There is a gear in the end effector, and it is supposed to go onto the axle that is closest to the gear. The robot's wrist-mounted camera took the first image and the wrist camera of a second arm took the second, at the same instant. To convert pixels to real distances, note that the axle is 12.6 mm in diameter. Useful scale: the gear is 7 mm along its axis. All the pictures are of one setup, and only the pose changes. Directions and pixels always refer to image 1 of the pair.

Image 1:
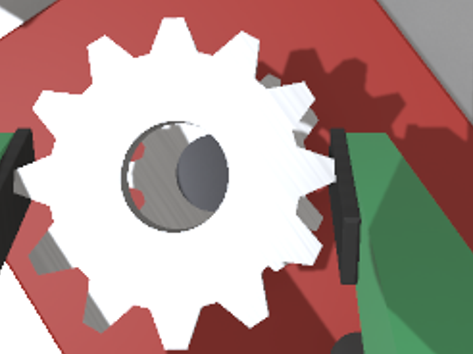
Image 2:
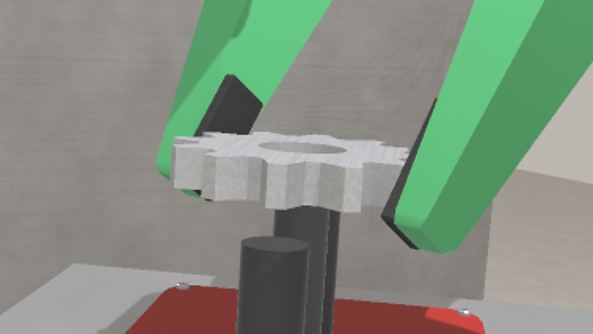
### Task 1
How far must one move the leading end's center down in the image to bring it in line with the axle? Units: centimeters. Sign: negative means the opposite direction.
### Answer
-0.04

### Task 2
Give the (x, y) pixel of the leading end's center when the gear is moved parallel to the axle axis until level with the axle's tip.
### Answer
[186, 175]

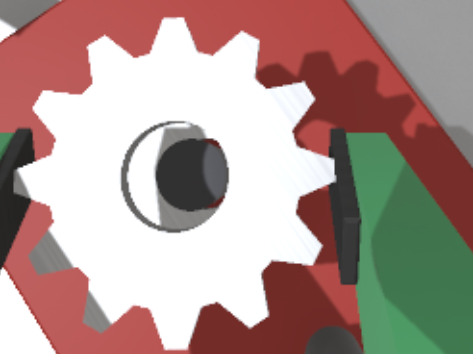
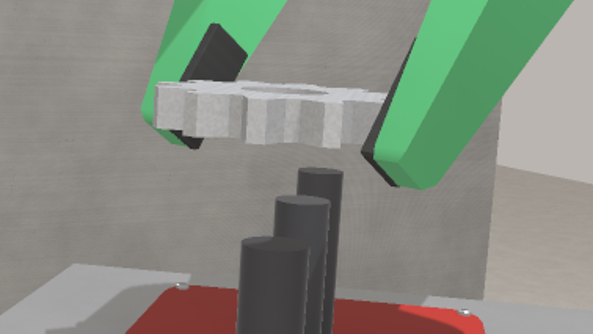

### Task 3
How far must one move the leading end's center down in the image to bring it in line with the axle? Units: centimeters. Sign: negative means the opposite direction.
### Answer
0.00

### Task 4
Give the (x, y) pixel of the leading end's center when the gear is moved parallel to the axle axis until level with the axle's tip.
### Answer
[190, 174]

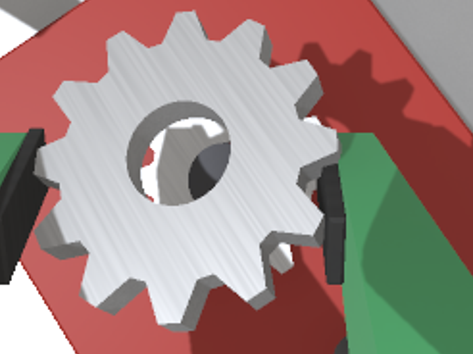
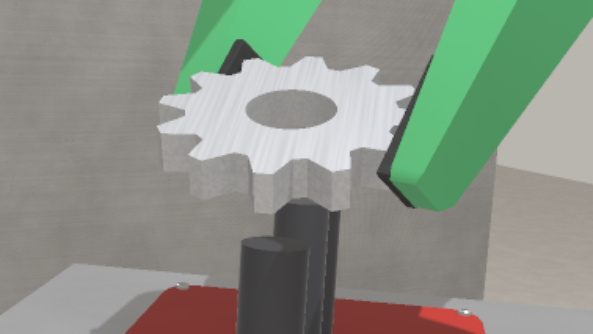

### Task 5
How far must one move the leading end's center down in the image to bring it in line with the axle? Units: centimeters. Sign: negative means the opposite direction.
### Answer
0.21

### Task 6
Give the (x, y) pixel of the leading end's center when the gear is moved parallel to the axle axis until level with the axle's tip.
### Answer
[199, 167]
